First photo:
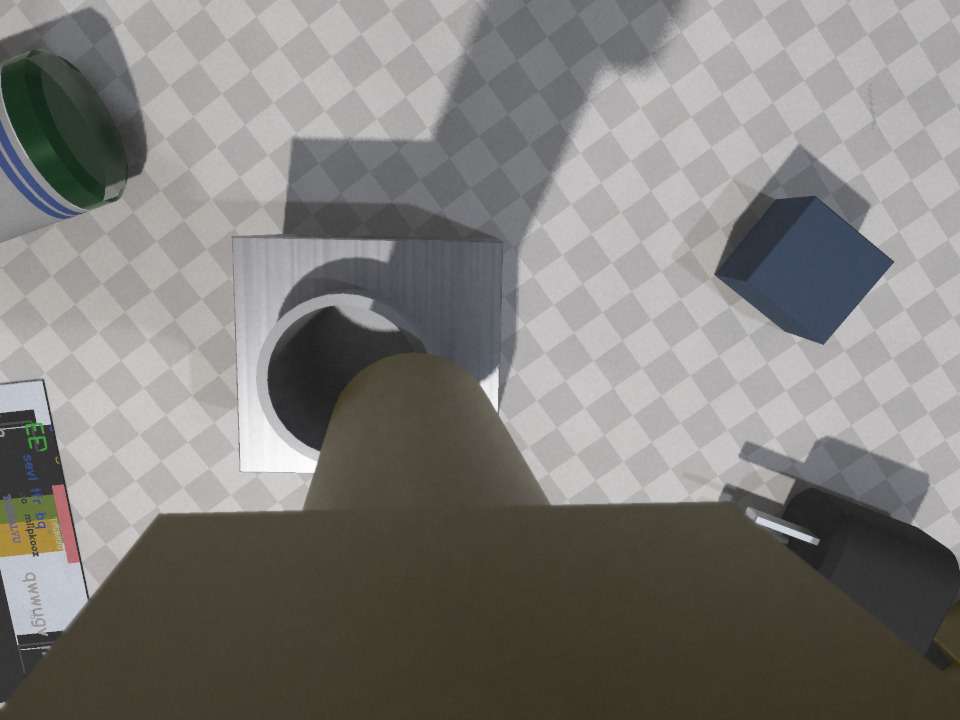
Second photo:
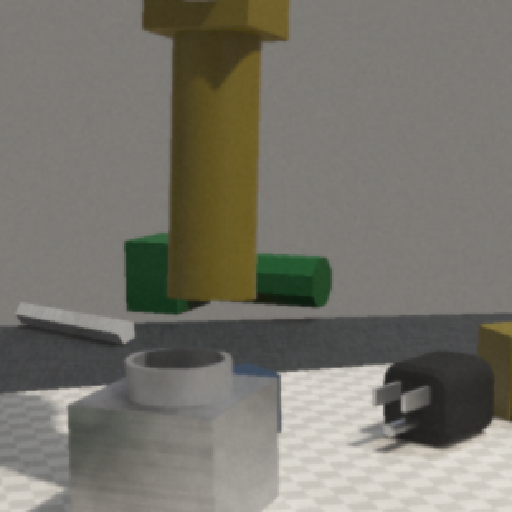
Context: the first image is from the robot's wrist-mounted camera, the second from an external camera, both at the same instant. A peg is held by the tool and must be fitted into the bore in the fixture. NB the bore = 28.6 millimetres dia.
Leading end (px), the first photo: (413, 434)
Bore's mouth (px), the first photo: (344, 381)
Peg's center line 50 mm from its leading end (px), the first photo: (428, 560)
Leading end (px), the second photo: (211, 297)
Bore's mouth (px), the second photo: (178, 358)
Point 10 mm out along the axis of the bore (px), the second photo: (177, 326)
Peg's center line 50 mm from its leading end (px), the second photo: (214, 136)
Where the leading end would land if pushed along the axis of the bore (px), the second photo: (212, 350)
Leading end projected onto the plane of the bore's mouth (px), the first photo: (421, 411)
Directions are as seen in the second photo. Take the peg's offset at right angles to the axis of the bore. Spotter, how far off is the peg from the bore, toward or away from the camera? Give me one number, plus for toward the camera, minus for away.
-11 mm
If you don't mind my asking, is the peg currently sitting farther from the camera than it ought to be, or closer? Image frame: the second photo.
farther
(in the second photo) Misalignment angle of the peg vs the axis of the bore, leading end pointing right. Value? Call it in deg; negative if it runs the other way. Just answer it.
-2
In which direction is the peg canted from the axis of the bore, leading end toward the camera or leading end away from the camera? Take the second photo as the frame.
Toward
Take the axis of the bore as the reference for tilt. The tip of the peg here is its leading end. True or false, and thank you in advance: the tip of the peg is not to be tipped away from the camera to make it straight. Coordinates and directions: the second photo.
False
